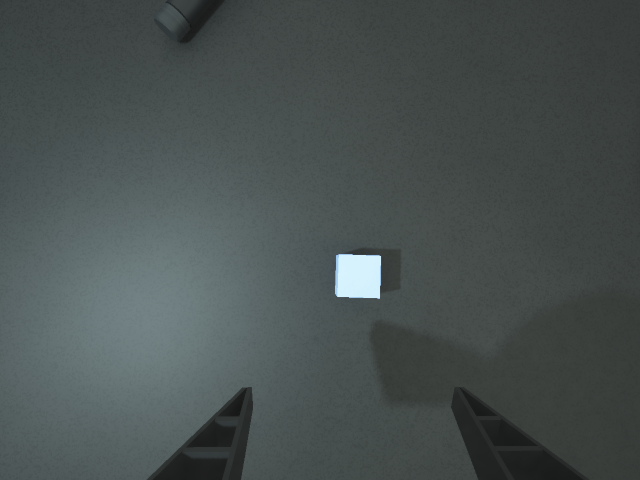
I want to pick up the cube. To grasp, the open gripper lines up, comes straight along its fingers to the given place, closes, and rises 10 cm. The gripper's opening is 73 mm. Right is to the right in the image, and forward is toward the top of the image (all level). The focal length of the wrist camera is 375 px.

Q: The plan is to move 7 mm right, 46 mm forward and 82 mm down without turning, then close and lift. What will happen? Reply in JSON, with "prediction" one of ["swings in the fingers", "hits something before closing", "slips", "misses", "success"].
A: {"prediction": "success"}

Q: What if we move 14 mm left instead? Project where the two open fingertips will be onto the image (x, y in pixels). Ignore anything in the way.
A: [214, 397] and [415, 397]

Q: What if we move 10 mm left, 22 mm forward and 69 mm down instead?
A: [254, 313] and [387, 313]

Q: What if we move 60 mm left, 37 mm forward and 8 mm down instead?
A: [102, 292] and [290, 293]

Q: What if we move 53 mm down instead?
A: [269, 360] and [414, 360]

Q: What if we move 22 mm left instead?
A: [192, 397] and [393, 397]

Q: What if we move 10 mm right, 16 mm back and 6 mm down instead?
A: [280, 436] and [473, 435]
